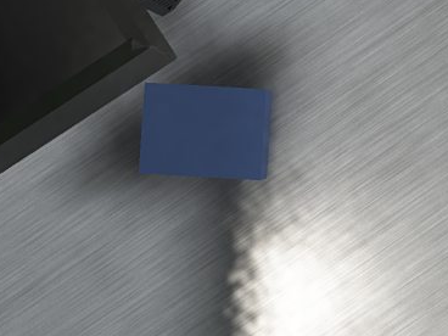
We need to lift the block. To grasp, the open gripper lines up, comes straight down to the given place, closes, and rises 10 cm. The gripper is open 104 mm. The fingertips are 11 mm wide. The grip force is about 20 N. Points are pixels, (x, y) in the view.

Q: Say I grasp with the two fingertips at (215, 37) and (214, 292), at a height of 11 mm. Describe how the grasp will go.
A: It's held firmly, and lifts cleanly.
